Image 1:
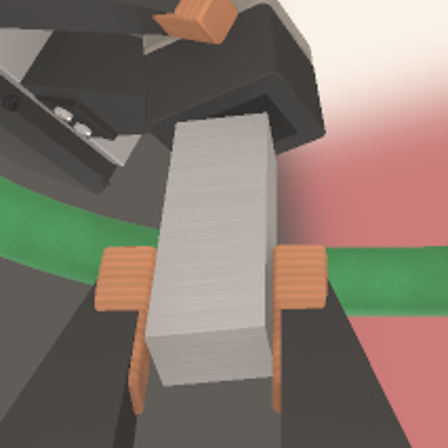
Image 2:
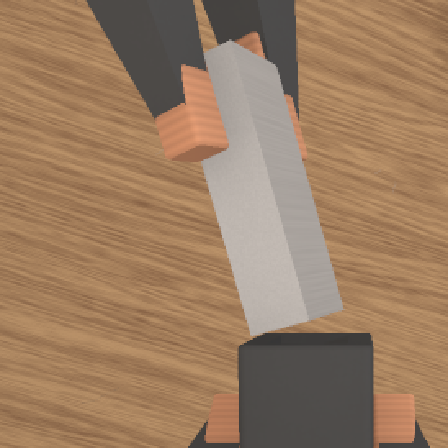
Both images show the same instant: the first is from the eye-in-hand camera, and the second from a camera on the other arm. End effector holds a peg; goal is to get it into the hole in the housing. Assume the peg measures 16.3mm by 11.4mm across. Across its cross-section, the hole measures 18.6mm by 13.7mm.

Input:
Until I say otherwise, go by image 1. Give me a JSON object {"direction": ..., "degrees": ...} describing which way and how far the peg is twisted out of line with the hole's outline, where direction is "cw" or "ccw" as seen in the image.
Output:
{"direction": "cw", "degrees": 19}

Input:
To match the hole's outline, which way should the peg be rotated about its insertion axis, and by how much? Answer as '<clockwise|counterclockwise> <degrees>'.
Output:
counterclockwise 19

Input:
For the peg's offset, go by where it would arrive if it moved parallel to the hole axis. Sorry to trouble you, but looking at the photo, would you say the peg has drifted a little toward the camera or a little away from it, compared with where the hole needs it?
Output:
toward

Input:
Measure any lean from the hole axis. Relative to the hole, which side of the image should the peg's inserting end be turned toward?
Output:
Left

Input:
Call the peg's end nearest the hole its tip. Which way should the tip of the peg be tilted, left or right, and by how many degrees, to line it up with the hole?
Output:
Left, 6 degrees

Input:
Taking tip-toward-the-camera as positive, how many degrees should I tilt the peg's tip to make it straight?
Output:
14 degrees

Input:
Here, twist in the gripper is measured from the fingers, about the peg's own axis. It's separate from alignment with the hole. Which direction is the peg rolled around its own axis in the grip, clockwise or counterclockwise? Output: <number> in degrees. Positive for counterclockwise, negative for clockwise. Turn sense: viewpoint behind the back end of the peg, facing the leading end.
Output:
7

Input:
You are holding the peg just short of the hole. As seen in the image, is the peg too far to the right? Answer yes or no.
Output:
No
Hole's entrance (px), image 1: (238, 131)
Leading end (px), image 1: (227, 142)
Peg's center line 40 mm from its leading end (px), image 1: (214, 317)
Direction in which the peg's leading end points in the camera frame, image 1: [-0.02, -0.65, 0.76]
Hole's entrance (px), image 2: (311, 338)
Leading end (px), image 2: (299, 322)
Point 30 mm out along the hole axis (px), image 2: (310, 172)
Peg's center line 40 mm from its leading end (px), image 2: (238, 104)
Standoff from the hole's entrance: 3.1 mm
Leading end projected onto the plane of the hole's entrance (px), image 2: (300, 339)
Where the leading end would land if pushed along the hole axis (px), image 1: (226, 129)

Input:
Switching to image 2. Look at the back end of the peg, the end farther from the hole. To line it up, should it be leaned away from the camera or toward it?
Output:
Toward it

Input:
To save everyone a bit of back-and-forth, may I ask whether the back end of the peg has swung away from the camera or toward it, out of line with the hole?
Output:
Away
